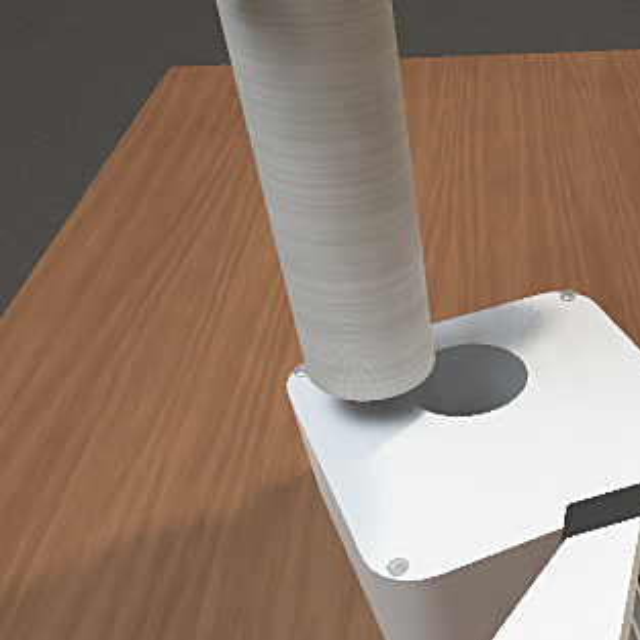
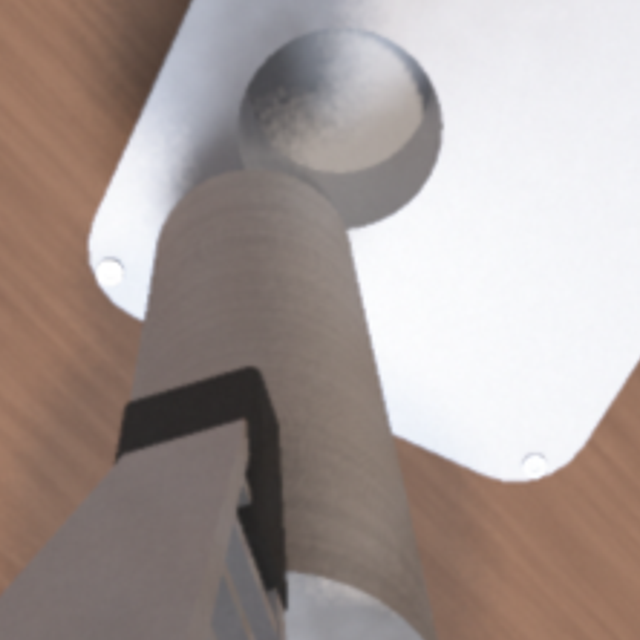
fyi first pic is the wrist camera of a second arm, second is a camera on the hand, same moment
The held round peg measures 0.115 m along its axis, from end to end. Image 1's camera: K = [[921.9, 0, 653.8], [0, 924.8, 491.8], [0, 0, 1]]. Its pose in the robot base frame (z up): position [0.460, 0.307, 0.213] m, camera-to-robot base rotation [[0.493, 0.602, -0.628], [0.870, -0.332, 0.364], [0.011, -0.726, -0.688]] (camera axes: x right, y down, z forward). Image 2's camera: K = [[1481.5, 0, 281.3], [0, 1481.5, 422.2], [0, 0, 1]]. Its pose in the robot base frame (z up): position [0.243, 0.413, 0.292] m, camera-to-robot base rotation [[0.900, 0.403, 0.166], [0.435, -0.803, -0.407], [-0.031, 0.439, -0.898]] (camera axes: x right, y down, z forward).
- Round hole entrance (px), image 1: (467, 378)
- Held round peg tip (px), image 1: (371, 361)
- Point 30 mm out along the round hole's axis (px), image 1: (450, 274)
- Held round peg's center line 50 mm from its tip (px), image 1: (335, 162)
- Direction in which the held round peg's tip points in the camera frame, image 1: [-0.07, 0.71, 0.70]
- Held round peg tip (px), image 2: (253, 266)
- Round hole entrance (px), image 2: (340, 132)
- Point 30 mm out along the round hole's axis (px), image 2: (341, 191)
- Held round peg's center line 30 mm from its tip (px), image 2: (255, 340)
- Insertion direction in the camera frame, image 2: [0.03, -0.44, 0.90]
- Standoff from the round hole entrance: 0.0104 m
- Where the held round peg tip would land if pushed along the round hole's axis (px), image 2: (256, 243)
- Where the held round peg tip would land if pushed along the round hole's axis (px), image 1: (379, 395)

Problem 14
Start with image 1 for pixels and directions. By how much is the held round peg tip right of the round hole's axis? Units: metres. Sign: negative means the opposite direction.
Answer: -0.0220

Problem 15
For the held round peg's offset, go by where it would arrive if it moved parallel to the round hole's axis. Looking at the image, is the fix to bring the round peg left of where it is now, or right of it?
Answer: The fix is to bring it right.

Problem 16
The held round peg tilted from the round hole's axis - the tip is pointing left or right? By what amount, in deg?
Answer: Left, 3°

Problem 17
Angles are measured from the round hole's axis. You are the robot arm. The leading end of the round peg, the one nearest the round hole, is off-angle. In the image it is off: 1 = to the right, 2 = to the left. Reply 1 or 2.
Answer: 2

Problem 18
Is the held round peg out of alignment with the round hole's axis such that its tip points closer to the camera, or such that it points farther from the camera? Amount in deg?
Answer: Farther, 2°

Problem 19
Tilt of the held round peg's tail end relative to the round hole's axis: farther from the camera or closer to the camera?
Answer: Closer

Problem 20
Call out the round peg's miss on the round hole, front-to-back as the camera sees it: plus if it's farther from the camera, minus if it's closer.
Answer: -1.1 mm

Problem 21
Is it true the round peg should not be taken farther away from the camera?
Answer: No

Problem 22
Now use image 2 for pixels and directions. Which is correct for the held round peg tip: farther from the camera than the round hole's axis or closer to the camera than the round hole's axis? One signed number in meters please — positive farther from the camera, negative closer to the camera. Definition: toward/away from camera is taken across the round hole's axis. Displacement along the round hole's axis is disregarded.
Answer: 0.0187
